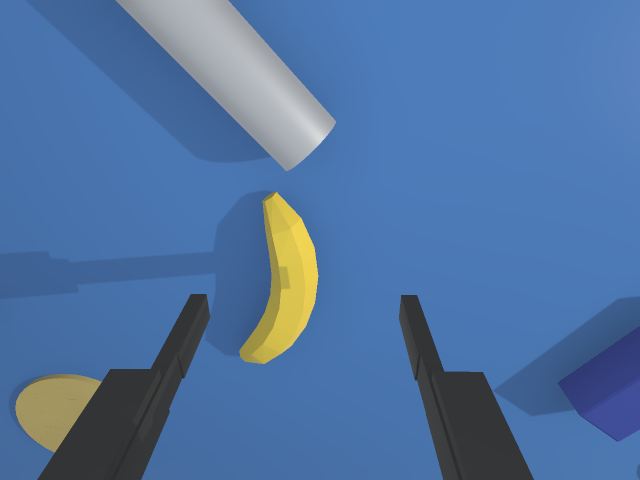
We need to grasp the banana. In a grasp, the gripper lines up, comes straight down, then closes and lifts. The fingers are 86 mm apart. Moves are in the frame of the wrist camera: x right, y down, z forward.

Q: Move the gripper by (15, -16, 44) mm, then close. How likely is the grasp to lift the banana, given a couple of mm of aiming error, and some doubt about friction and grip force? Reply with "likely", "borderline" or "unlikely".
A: likely

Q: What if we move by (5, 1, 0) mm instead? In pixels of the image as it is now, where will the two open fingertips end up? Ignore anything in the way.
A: (219, 307) and (410, 308)

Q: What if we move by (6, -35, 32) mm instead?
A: (236, 230) and (398, 231)
